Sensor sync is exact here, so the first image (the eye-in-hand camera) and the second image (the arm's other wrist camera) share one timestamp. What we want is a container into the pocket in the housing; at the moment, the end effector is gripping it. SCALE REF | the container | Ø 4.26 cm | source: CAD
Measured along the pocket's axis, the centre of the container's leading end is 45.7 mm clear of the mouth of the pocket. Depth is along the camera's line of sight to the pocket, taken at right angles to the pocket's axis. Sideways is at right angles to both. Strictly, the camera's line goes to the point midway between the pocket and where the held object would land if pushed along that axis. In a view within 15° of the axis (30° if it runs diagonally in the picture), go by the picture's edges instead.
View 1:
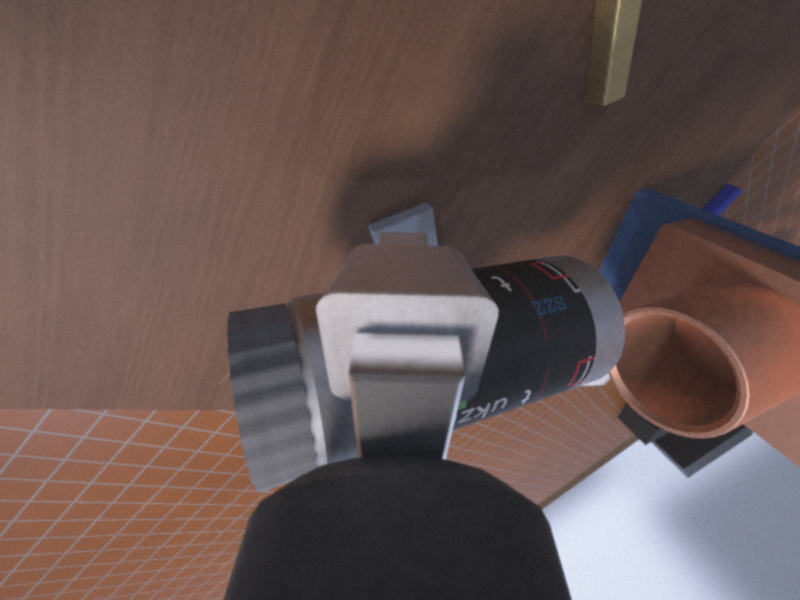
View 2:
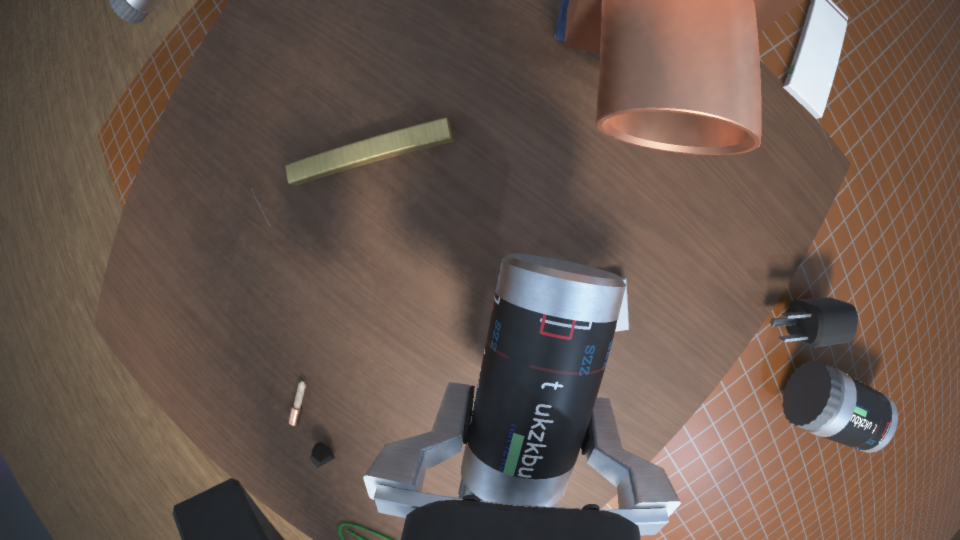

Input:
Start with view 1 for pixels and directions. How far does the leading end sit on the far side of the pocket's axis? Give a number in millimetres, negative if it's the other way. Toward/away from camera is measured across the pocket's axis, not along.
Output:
-17.4
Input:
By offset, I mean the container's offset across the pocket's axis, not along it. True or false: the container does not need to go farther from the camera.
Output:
False
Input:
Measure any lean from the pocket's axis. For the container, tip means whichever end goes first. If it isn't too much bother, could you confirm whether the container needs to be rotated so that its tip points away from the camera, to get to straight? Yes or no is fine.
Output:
No
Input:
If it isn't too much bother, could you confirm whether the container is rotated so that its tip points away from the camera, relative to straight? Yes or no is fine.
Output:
Yes
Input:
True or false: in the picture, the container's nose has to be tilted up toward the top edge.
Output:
True
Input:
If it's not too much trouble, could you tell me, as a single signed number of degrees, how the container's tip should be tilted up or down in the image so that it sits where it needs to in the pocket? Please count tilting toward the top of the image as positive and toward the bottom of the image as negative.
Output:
+2°
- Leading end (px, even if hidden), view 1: [566, 318]
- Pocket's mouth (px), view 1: [662, 370]
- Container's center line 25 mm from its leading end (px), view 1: [506, 333]
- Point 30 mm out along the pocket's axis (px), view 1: [606, 393]
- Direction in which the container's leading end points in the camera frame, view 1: [0.92, -0.17, 0.35]
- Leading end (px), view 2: [565, 265]
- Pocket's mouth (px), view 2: [678, 135]
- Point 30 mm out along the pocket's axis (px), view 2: [669, 232]
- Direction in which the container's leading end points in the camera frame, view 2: [0.18, -0.97, -0.14]
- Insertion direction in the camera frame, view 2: [0.11, -0.98, -0.14]
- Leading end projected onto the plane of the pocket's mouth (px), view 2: [580, 130]
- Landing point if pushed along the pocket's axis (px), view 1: [660, 289]
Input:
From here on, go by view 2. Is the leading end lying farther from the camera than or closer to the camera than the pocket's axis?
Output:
Farther
